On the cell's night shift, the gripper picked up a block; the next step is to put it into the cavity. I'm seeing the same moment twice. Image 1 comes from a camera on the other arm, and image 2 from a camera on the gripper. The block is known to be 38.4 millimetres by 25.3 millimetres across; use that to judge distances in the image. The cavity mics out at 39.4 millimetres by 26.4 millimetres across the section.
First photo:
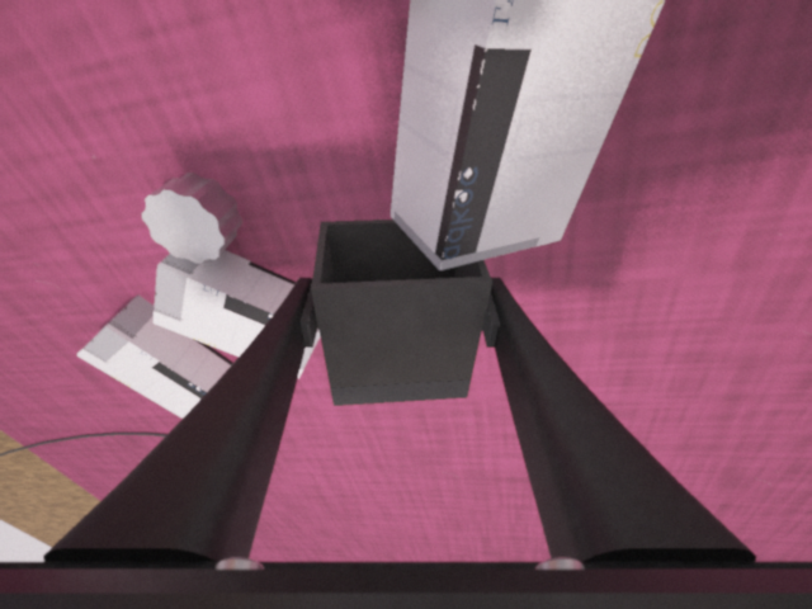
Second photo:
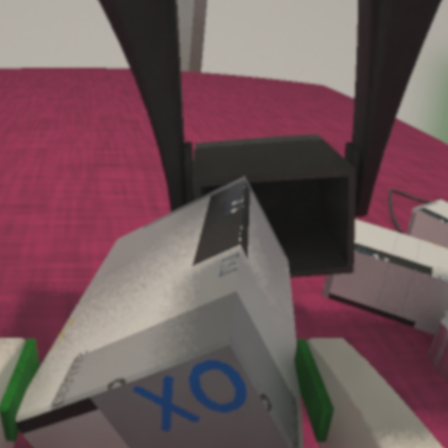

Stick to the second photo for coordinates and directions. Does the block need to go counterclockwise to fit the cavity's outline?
No

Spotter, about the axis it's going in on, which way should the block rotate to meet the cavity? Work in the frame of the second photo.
Clockwise

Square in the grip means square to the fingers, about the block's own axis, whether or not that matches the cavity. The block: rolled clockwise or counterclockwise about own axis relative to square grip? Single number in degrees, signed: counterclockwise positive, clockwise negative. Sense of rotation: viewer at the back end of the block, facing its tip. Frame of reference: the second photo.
+30

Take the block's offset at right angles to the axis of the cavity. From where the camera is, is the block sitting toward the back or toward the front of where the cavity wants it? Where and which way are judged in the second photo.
back

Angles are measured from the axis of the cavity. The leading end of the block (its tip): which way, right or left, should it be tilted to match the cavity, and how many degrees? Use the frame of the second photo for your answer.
Left, 5°

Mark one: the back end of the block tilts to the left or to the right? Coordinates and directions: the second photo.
left

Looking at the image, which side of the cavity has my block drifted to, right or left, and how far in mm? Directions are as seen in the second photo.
Left, 21.0 mm

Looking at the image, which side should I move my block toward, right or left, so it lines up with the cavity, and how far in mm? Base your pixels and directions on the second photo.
Right, 21.0 mm
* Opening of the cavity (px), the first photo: (398, 248)
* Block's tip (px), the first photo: (474, 229)
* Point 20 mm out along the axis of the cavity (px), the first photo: (398, 177)
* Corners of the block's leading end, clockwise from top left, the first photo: (393, 218), (500, 199), (556, 241), (440, 270)
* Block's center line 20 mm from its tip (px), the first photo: (493, 156)
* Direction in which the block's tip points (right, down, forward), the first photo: [-0.10, 0.74, 0.66]
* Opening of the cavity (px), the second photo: (277, 228)
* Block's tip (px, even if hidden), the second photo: (202, 248)
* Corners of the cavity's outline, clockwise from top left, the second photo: (200, 186), (348, 176), (347, 267), (209, 277)
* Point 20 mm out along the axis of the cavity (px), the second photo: (288, 258)
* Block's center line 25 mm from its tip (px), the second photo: (191, 292)
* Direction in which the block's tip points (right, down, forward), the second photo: [0.18, -0.47, 0.86]
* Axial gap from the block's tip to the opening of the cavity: 0.32 cm
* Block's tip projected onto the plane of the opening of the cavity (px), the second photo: (202, 243)
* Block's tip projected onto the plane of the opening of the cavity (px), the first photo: (473, 240)
